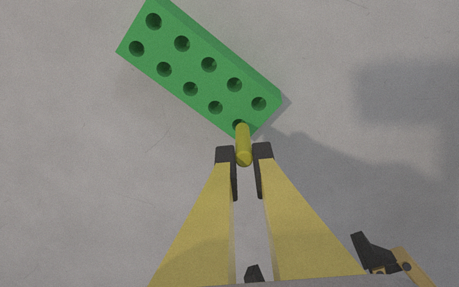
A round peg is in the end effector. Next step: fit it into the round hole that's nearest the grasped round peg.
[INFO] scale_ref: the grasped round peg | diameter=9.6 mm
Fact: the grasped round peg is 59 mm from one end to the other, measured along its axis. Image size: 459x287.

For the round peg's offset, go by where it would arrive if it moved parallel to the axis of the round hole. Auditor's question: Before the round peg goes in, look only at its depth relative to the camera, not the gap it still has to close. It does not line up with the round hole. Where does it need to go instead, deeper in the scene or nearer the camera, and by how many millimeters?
Deeper in the scene, 1.4 mm
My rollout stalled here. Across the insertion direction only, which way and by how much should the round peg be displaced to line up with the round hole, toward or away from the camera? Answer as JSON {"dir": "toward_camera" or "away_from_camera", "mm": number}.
{"dir": "away_from_camera", "mm": 1.4}
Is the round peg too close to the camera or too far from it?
Too close
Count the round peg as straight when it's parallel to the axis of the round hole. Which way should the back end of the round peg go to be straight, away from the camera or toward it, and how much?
Away from the camera, 10 degrees.
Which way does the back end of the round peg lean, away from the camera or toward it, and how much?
Toward the camera, 10 degrees.
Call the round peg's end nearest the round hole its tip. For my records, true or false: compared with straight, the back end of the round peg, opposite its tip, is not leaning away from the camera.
True
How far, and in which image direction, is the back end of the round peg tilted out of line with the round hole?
2° to the right
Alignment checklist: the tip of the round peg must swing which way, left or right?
right
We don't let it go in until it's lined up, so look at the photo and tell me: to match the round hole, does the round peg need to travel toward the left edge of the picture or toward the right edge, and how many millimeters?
Toward the left edge, 2.4 mm
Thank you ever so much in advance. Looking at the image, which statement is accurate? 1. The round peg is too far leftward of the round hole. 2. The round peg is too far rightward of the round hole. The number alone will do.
2
